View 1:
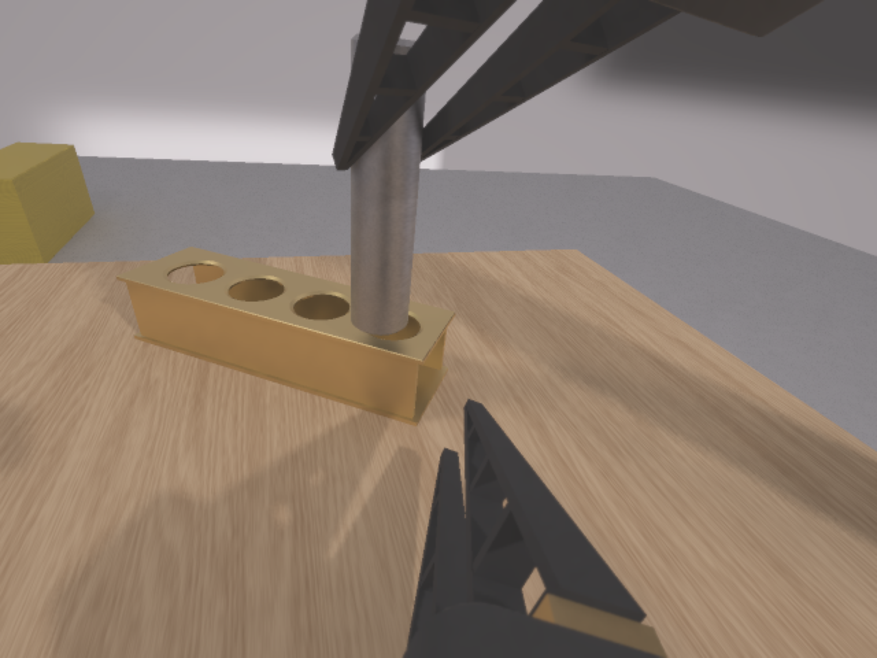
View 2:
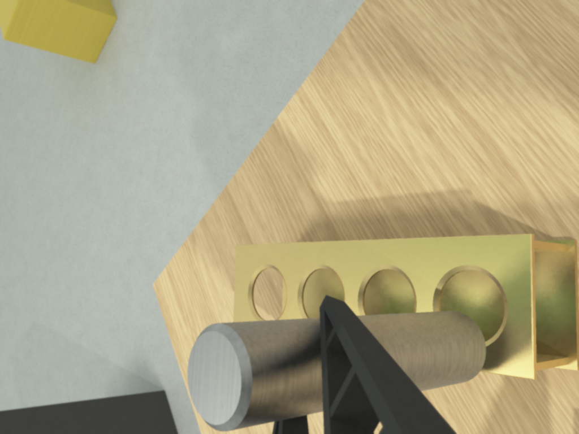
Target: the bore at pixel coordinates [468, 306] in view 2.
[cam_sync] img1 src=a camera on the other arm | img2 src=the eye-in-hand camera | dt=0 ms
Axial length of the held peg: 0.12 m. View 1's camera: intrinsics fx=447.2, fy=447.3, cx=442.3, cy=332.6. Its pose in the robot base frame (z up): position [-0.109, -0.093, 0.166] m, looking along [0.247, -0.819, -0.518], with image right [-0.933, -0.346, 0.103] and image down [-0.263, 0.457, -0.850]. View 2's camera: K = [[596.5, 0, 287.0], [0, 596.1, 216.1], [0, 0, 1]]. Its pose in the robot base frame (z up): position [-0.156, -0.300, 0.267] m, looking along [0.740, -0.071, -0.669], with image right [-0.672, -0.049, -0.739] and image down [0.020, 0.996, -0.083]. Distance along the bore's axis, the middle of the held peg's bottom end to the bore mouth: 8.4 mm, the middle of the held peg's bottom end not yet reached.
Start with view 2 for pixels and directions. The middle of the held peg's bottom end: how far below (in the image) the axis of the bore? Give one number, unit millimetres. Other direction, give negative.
15.4

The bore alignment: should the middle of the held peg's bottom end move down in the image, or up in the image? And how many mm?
up, 15.4 mm

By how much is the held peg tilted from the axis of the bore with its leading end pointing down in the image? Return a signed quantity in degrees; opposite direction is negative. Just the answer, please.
-0.4
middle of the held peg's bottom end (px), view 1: x=379, y=322
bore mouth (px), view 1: x=392, y=323
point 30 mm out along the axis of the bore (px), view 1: x=395, y=272
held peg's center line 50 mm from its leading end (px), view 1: x=383, y=226
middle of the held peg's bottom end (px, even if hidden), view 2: x=456, y=346
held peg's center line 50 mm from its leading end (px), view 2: x=378, y=356
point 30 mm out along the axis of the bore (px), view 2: x=426, y=308
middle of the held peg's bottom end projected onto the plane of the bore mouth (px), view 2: x=467, y=345
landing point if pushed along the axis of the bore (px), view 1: x=378, y=336
